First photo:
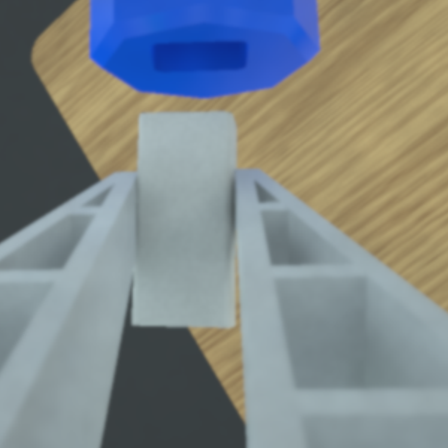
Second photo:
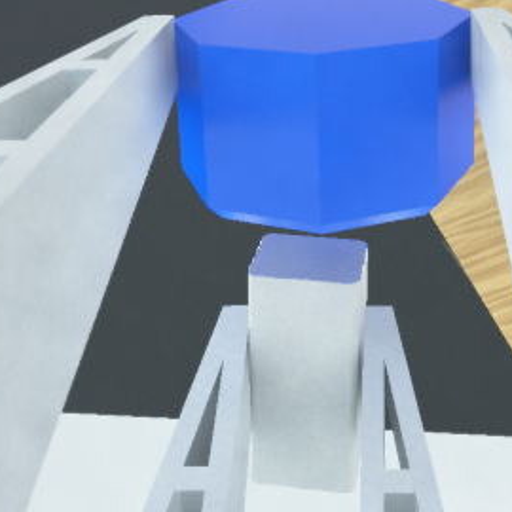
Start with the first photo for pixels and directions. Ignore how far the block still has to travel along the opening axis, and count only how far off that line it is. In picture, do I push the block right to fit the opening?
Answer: Yes
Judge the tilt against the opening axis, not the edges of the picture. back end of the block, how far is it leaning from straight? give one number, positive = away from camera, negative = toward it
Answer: +4°
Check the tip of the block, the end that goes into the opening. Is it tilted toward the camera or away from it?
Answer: Toward the camera
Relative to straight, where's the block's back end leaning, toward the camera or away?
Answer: It's leaning away from the camera.
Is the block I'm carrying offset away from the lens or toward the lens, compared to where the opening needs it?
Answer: It's offset away from the lens.
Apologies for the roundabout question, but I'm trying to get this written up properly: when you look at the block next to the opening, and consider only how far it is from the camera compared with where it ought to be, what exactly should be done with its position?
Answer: Move it closer to the camera
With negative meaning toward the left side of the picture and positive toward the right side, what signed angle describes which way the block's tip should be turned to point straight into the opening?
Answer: -2°
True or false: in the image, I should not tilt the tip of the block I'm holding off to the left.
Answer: False
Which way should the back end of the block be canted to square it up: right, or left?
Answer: It should be canted right.
